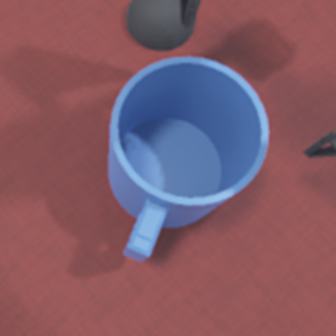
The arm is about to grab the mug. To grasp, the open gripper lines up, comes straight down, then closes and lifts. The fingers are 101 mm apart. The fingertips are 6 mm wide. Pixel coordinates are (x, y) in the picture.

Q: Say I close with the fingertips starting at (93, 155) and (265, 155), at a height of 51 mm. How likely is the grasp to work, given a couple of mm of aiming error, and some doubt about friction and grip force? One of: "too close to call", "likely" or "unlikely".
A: likely
